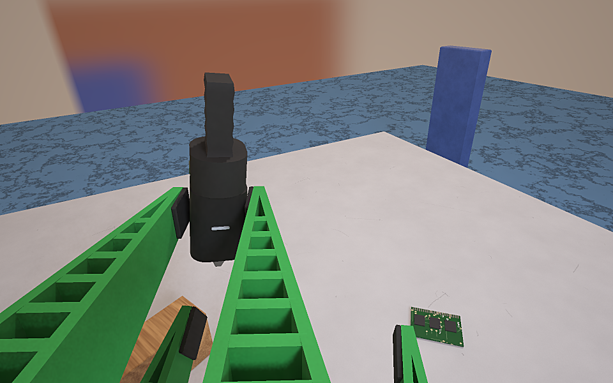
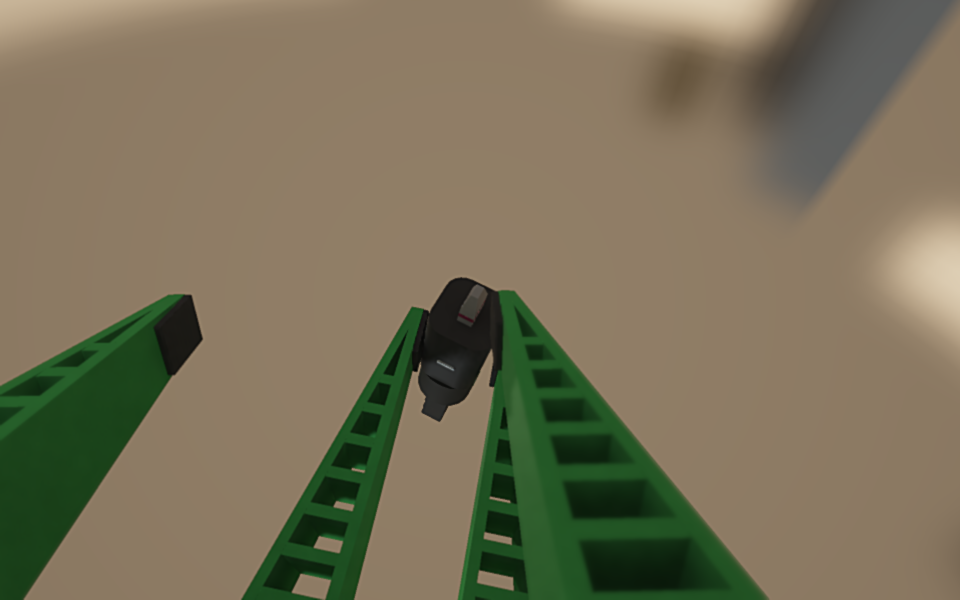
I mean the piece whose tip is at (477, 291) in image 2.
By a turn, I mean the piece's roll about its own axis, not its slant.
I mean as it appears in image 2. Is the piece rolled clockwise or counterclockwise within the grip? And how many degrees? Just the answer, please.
Clockwise, 14°
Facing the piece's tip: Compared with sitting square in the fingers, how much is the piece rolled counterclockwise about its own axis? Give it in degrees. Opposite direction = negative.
-14
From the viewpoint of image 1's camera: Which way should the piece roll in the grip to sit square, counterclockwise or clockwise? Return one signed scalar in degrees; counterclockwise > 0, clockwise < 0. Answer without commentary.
-14
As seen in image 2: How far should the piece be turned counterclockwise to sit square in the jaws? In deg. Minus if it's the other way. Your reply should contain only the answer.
14
